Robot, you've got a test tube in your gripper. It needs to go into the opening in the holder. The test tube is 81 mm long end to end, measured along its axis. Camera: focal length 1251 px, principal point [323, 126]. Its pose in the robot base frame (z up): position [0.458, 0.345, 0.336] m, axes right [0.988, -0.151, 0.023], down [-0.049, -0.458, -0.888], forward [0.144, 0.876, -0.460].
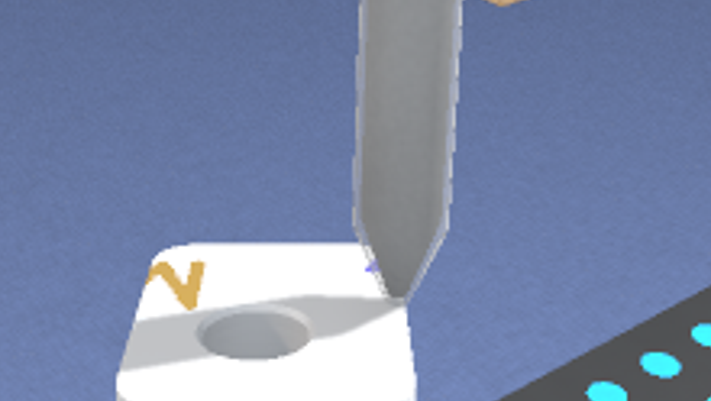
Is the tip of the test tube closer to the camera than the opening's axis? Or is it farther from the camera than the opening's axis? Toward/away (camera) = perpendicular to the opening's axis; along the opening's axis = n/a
farther

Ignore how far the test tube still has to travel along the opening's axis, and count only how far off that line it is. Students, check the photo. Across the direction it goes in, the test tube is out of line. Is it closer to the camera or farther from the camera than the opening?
Farther

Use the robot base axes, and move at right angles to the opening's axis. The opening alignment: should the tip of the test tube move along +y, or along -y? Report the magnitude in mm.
-y, 3 mm

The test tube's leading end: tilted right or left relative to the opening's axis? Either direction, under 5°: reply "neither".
neither

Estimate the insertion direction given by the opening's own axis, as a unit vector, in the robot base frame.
[0.00, -0.15, -0.99]

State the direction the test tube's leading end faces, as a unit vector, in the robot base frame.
[-0.01, -0.10, -0.99]

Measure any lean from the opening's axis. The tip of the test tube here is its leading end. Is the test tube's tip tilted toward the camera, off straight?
No.

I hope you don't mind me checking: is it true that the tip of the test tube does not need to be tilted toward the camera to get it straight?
No

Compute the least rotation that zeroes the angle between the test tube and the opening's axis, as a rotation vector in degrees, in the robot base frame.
[-3, -1, 0]

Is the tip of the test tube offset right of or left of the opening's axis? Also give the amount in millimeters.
right, 12 mm

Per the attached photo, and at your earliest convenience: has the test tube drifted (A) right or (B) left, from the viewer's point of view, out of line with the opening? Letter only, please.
A
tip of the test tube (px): [396, 300]
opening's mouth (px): [255, 330]
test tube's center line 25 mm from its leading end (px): [409, 31]
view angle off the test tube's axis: 60.6°
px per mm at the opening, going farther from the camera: 5.7
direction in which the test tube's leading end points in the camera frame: [-0.02, 0.93, 0.37]
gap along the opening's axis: 0 mm
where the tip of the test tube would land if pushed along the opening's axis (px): [396, 302]
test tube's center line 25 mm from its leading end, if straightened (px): [402, 27]
